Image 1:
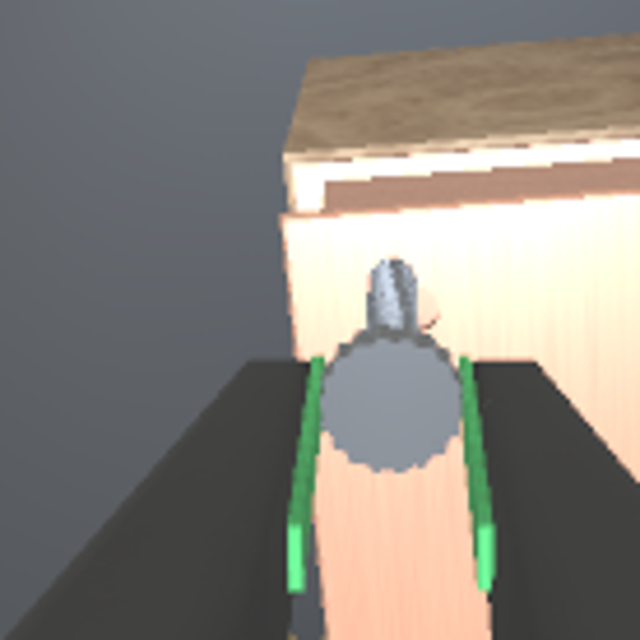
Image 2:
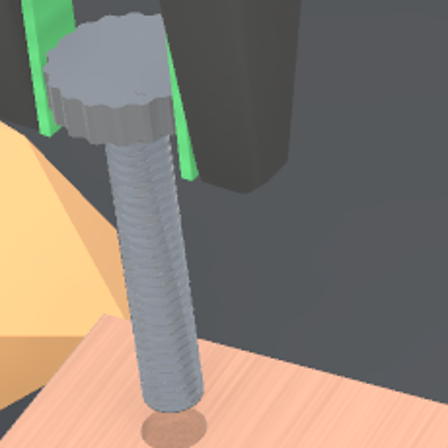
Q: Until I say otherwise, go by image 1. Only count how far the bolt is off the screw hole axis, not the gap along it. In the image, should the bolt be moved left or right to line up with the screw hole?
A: Right
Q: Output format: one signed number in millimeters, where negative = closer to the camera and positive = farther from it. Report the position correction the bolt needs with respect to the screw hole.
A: 3
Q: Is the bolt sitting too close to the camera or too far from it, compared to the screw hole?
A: Too close
